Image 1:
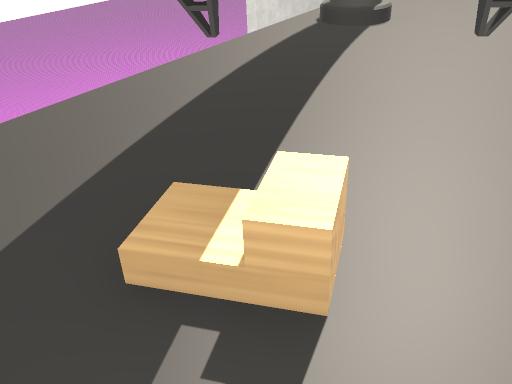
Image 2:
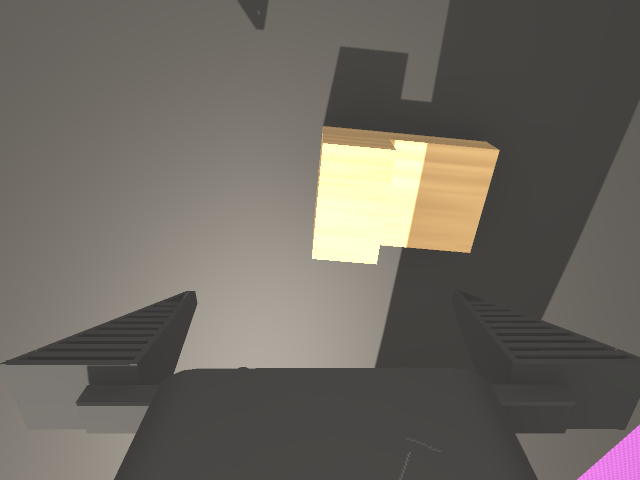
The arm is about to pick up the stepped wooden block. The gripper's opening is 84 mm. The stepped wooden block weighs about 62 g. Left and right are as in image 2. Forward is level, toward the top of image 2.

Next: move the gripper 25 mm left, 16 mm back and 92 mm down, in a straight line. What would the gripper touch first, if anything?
The stepped wooden block

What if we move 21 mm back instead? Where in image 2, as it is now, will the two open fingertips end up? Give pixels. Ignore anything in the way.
(204, 347) and (443, 347)

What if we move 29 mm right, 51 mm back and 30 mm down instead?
(294, 355) and (482, 355)
